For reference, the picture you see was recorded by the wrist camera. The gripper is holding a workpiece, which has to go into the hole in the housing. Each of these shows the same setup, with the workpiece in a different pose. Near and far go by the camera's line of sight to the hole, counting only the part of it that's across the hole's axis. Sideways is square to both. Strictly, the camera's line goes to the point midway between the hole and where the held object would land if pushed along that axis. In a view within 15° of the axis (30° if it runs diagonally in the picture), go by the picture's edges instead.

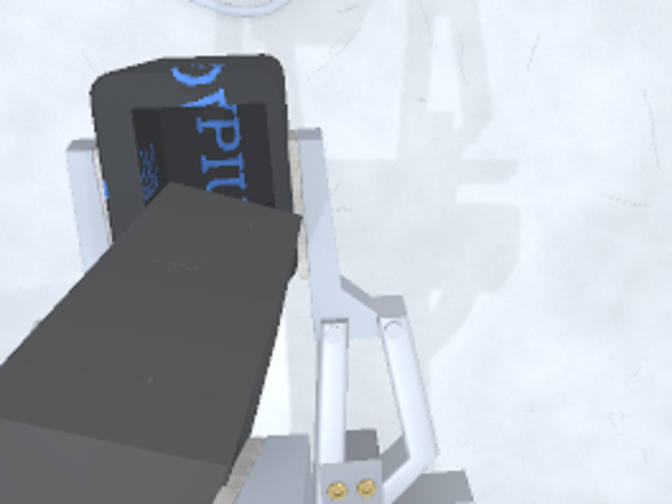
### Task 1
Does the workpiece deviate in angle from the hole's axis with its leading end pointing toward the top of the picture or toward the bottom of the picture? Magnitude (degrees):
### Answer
up, 3°
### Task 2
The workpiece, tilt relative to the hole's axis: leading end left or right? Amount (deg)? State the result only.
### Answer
right, 5°
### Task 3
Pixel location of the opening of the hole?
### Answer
(206, 173)

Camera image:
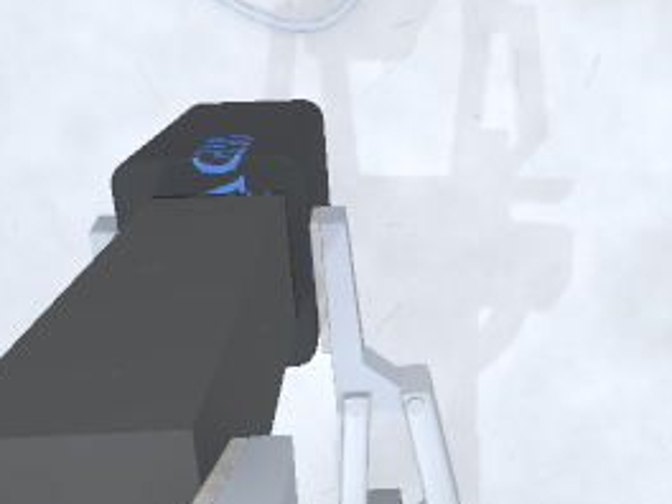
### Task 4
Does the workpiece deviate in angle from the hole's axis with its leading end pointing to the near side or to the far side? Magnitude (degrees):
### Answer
0°
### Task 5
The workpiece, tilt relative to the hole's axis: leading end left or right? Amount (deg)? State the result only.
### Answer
0°
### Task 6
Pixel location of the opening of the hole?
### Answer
(226, 258)

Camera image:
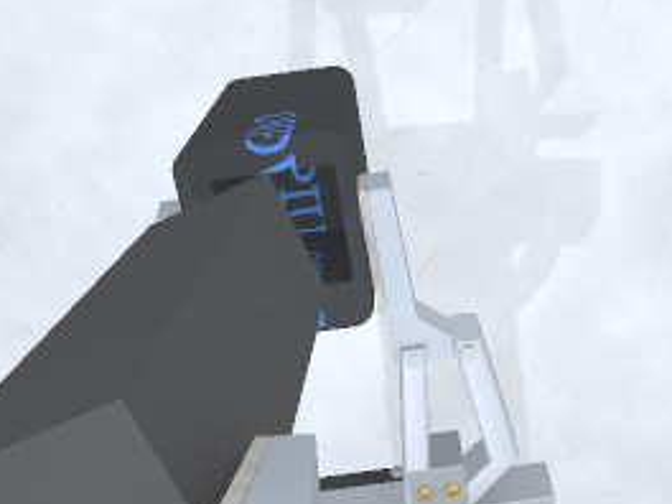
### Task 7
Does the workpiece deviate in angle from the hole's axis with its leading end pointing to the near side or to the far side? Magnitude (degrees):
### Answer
far side, 2°
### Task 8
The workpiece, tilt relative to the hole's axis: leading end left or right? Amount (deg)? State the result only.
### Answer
right, 3°
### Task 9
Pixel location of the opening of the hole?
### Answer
(284, 232)

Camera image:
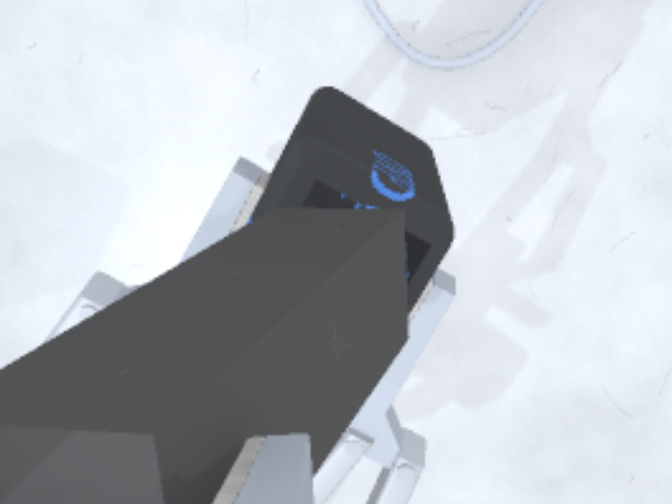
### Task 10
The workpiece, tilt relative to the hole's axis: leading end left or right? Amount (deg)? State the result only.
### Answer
right, 14°
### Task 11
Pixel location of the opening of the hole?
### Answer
(343, 268)

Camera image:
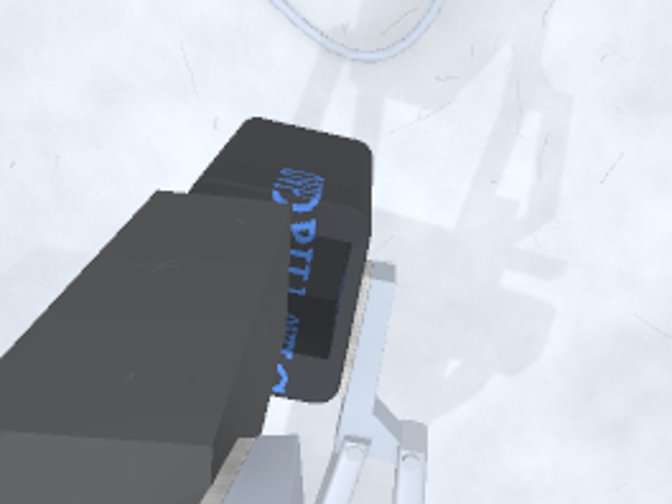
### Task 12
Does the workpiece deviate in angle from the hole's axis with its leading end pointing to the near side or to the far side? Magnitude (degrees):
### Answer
0°
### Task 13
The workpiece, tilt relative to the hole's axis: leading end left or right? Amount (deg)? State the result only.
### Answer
0°
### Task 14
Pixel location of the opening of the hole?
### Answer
(278, 290)

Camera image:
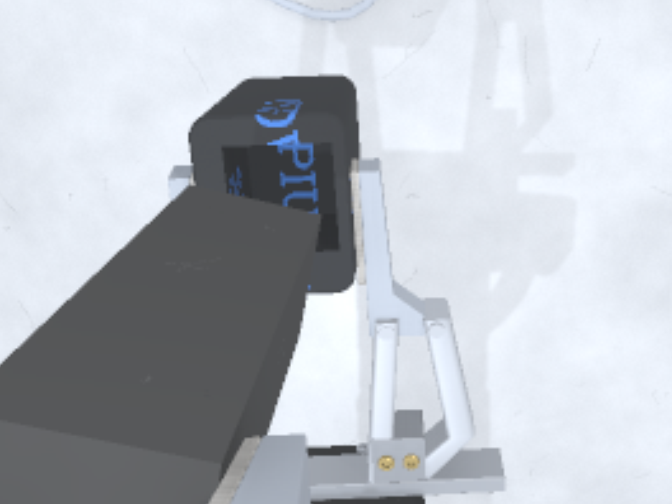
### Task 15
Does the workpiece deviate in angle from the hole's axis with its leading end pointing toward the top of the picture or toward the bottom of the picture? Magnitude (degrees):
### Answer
0°
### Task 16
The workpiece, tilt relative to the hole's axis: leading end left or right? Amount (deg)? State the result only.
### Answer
right, 2°
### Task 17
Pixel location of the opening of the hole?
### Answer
(282, 200)

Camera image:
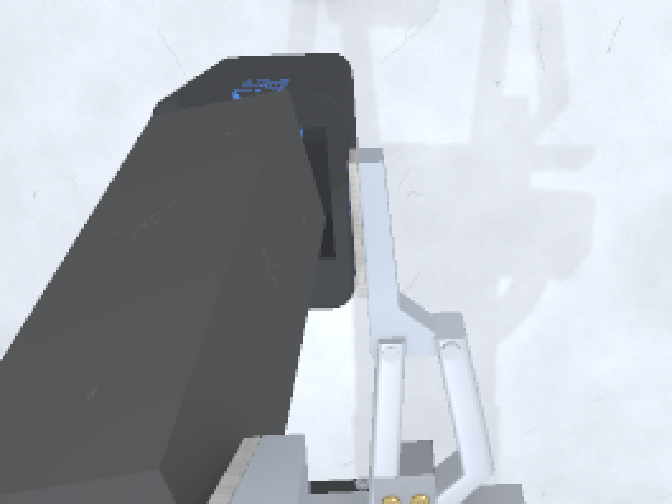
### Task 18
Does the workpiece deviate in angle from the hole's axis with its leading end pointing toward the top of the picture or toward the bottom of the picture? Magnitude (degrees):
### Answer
up, 12°
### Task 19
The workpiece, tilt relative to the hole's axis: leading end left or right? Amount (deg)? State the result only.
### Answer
right, 3°
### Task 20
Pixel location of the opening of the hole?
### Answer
(265, 197)

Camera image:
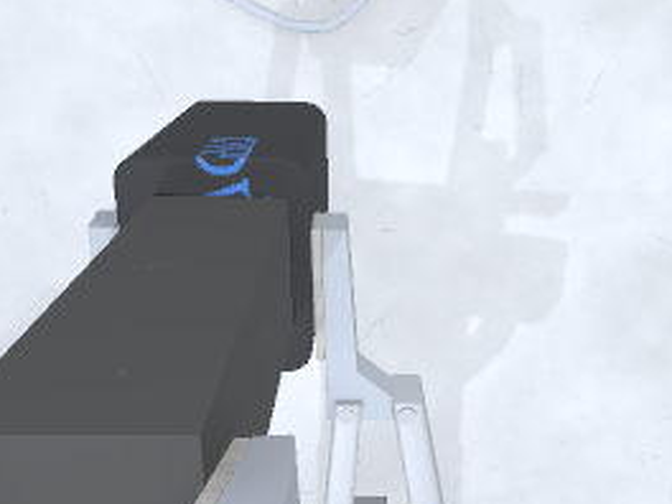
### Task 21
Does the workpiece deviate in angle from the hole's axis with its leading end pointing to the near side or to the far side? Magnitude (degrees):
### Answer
0°
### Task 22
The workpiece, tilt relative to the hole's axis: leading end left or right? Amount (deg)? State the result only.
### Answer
0°
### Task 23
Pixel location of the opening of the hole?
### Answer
(226, 260)
